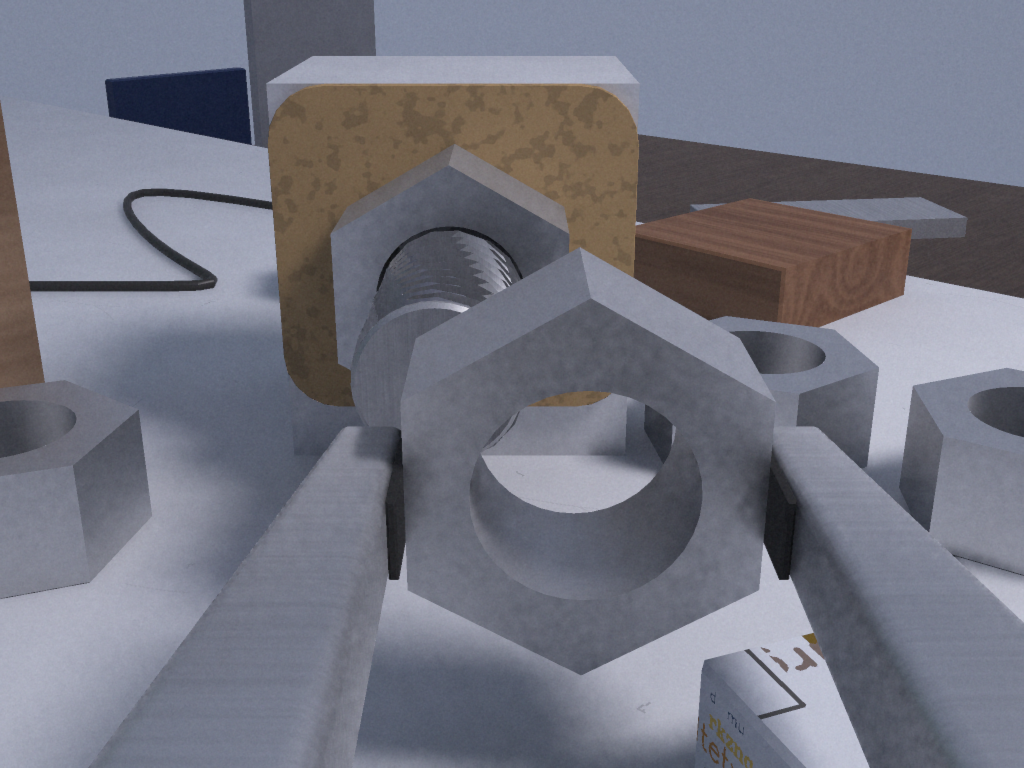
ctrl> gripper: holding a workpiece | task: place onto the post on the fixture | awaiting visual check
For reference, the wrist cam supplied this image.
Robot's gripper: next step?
Move the workpiece 17.8 mm left. Then push it straight on.
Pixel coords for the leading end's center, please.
(575, 423)
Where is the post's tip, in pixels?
(436, 386)
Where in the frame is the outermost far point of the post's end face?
(437, 460)
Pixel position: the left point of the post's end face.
(355, 385)
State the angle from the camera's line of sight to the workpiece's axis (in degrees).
23
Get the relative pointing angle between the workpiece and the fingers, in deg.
0
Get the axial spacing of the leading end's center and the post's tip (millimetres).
12.6
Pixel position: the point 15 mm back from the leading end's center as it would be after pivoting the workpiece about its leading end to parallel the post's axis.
(582, 477)
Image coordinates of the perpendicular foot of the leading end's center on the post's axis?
(430, 424)
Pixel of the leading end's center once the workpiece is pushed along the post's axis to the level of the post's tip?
(570, 385)
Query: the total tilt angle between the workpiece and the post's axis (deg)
0
